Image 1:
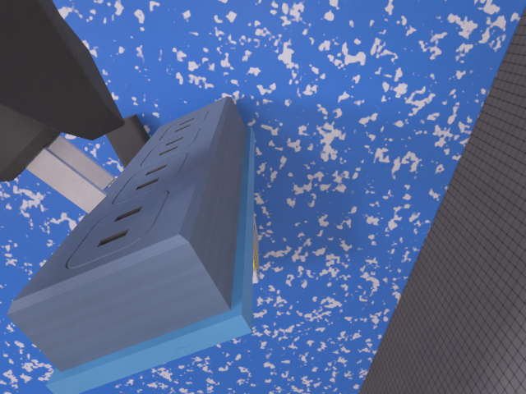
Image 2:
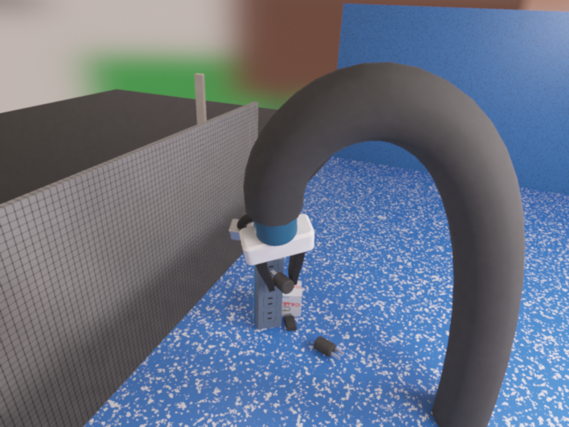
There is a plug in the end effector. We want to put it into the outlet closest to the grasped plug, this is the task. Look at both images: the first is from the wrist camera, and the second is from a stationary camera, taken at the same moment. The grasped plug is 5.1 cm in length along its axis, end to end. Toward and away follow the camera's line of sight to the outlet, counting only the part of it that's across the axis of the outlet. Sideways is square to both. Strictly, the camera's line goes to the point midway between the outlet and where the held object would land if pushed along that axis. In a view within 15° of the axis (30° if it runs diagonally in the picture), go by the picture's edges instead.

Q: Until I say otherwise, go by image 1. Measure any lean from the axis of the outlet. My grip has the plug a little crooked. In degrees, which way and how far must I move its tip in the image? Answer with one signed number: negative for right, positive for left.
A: 18°

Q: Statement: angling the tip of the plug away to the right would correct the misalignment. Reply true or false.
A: false

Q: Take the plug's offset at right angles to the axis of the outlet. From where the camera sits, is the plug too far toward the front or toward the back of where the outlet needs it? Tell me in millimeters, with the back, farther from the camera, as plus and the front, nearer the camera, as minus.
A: +2 mm

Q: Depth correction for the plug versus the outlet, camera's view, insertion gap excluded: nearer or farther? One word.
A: nearer

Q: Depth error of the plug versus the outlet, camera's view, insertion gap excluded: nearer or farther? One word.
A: farther

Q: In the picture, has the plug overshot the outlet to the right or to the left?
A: It has overshot to the right.

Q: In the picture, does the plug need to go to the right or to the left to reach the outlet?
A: It needs to go to the left.
